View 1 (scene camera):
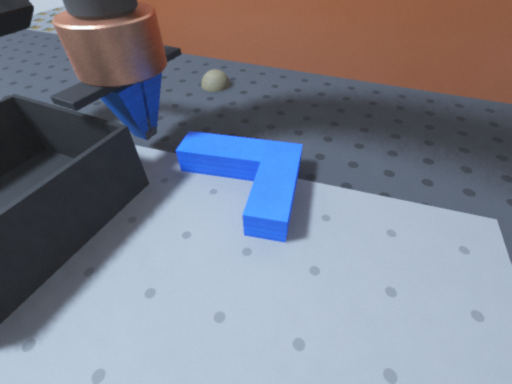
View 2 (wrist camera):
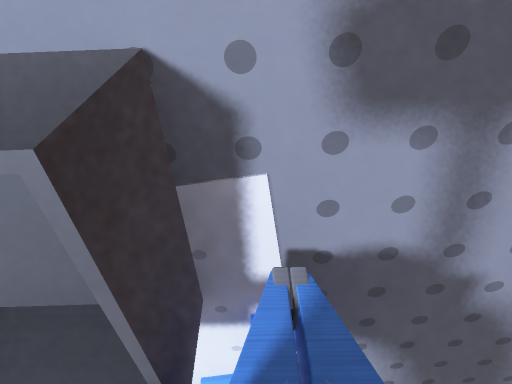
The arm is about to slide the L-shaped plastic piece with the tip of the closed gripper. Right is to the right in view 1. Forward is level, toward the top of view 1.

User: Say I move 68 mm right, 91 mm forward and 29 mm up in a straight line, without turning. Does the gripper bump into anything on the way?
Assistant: No.
